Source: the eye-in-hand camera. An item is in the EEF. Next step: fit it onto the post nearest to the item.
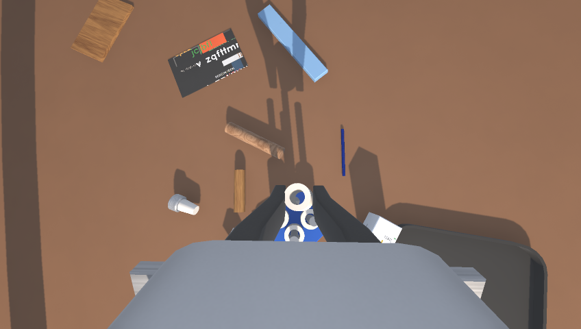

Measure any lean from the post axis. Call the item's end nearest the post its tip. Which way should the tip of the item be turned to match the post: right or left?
Left
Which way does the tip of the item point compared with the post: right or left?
Right
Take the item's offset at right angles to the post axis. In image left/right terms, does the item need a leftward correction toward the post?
Yes
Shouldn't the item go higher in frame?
No
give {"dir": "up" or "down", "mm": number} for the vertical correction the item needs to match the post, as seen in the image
{"dir": "down", "mm": 1.9}
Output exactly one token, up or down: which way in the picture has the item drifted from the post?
up
